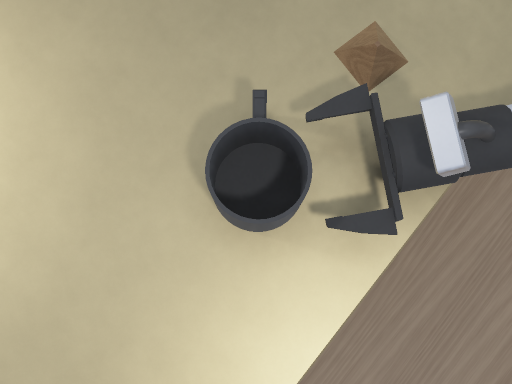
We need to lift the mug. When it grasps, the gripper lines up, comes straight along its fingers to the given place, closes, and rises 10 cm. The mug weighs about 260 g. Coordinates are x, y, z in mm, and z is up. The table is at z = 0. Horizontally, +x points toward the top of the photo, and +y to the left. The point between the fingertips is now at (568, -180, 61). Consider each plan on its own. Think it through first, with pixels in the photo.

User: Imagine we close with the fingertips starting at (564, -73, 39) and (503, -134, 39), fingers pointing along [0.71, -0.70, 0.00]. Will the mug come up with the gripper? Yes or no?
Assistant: Open fingertips: (194, 178) and (263, 246)
Their height above the table: 39 mm
Way in: clear.
The fingers overlap it by 4 mm from their tips.
They meet a corner or a slope.
That's too steep for friction to hold.
Answer: No

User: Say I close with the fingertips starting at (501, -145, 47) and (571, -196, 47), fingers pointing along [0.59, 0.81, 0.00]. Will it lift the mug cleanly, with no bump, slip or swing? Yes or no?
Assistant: Open fingertips: (275, 248) and (332, 169)
Their height above the table: 47 mm
Way in: clear.
Between the pads: nothing. They close 4 mm short of it.
Answer: No

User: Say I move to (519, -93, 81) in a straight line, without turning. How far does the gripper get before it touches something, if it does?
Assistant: Path of the gripper's tip: (315, 170) to (213, 224)
Height above the table: 61 mm to 81 mm
After 24 mm, a finger hits the mug at (283, 133).
Answer: About 24 mm

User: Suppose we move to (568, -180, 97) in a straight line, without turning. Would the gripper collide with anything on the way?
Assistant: Path of the gripper's tip: (315, 170) to (319, 163)
Height above the table: 61 mm to 97 mm
Nothing is in the way.
Answer: No
